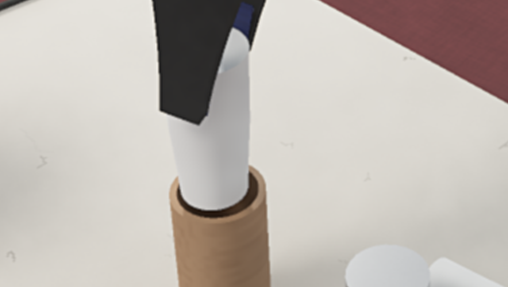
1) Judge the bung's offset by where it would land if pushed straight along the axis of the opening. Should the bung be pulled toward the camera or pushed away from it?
pushed
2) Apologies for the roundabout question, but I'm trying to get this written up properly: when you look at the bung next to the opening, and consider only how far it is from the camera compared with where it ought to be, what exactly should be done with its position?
Move it farther from the camera
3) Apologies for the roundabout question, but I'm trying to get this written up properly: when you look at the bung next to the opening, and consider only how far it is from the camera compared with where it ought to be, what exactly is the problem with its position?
It's too close to the camera
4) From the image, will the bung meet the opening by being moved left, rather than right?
No
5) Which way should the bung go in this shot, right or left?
It should go right.
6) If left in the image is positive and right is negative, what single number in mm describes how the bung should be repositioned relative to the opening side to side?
-0.8 mm
